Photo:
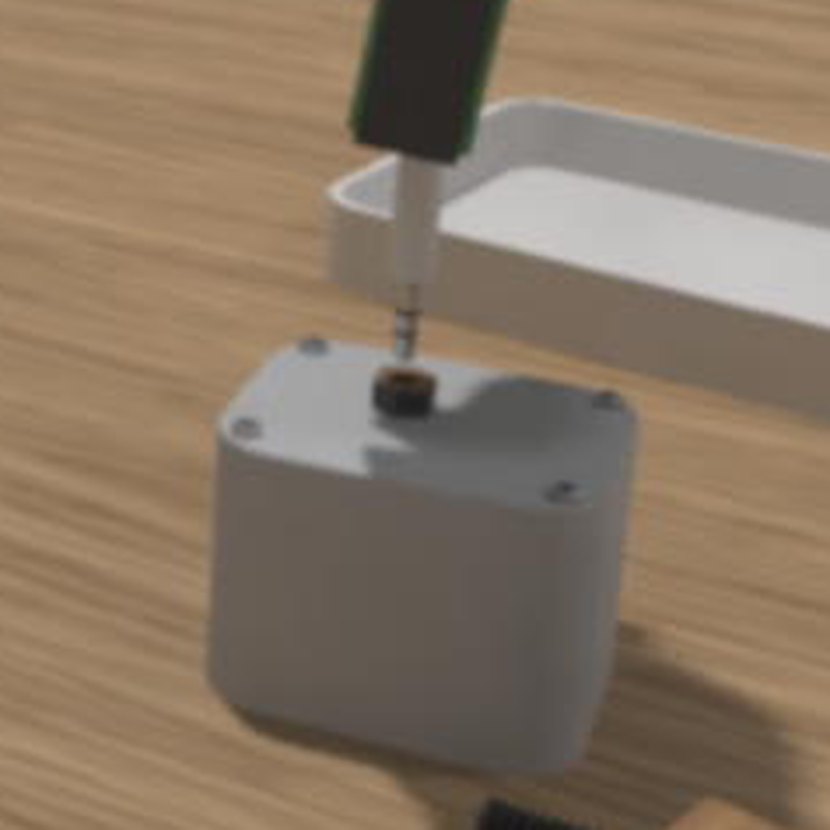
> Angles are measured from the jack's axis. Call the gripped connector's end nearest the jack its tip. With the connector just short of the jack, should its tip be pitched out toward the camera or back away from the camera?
Out toward the camera

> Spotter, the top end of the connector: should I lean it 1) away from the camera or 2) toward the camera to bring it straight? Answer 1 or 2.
1

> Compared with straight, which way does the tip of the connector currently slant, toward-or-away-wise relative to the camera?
Away from the camera
